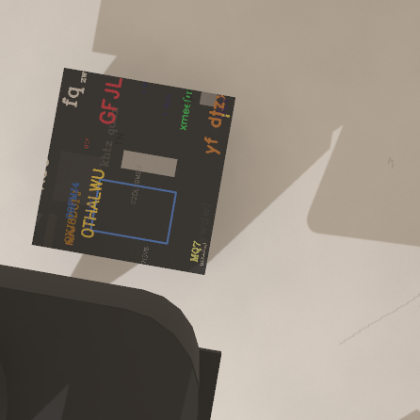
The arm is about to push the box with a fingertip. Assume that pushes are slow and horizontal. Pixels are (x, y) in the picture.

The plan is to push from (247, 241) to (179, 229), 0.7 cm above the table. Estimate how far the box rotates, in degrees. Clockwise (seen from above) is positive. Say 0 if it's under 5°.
16
